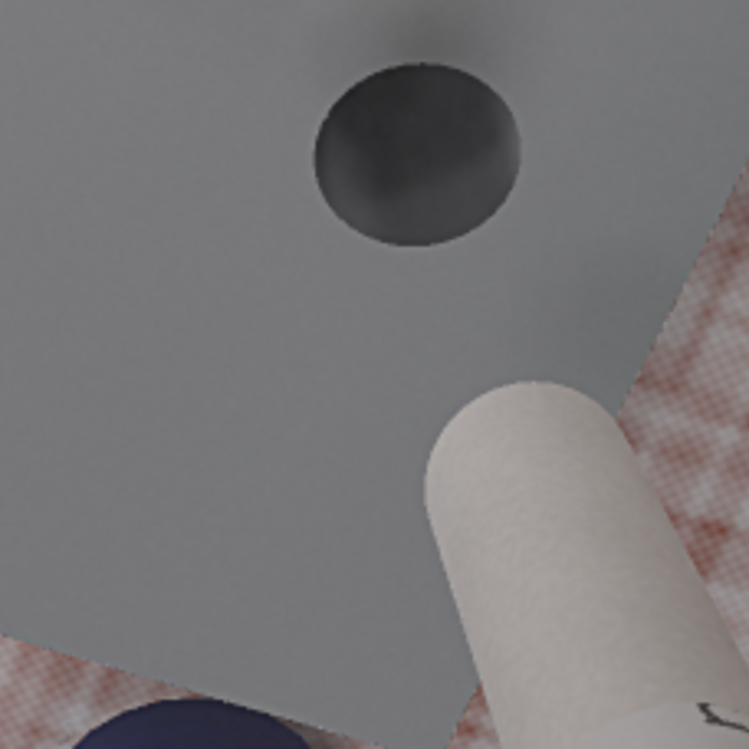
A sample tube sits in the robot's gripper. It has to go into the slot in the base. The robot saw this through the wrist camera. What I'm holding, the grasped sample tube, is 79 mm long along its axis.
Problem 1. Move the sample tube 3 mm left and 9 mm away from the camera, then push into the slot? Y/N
No. That move goes the wrong way. Tilt the sample tube's rear end 5° left and 12° away from the camera, pivoting on its leading end. Shift the sample tube 3 mm left and 9 mm toward the camera. Then guide it straight in.
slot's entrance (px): [417, 156]
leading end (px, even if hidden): [527, 478]
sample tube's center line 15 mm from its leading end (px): [576, 593]
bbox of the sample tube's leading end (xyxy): [433, 386, 620, 569]
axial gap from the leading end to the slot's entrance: 30 mm
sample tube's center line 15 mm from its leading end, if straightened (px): [566, 638]
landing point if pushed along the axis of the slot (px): [468, 237]
